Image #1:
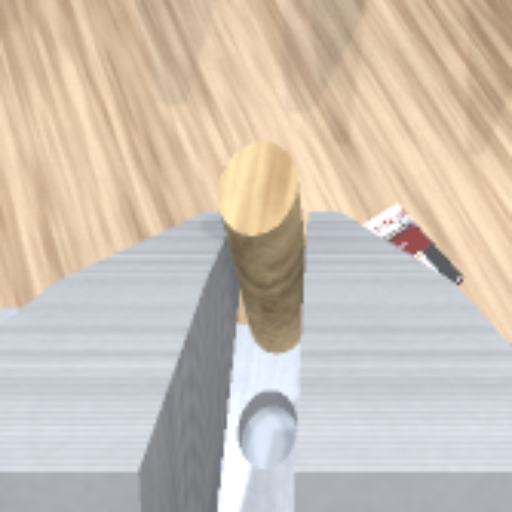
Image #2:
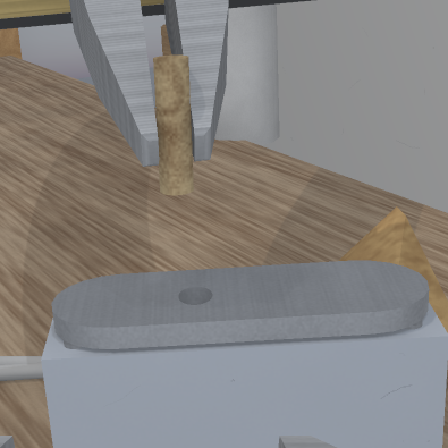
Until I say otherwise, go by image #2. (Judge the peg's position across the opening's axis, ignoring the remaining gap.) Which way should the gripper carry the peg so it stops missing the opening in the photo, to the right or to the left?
It should carry it to the right.

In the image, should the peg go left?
No

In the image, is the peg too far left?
Yes

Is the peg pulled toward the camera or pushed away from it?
pulled

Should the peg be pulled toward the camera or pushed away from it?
pushed

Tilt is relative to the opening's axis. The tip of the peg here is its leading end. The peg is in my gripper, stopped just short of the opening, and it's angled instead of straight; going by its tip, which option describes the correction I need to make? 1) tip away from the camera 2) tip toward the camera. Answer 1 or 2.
1

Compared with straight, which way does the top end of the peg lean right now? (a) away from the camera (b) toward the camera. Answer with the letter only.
a
